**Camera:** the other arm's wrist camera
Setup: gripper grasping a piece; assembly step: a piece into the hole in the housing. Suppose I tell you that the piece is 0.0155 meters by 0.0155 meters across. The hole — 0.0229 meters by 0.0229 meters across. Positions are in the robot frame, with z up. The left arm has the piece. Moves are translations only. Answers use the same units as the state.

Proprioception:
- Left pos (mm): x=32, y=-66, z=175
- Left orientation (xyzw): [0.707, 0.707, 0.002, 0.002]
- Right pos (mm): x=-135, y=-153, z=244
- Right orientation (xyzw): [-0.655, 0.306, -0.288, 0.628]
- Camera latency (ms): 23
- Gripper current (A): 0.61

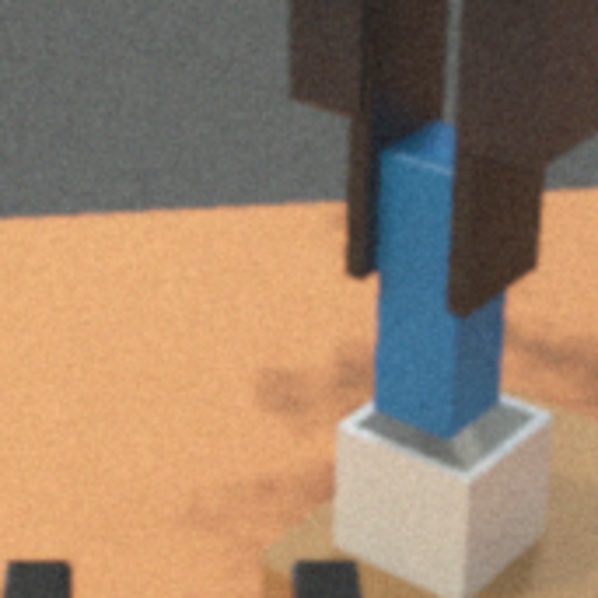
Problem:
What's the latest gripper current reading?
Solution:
0.61 A
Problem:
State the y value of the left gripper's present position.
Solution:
-66
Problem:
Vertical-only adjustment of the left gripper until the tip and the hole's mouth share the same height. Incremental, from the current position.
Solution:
x=0, y=0, z=-4
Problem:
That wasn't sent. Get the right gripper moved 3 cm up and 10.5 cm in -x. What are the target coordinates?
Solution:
x=-240, y=-153, z=274
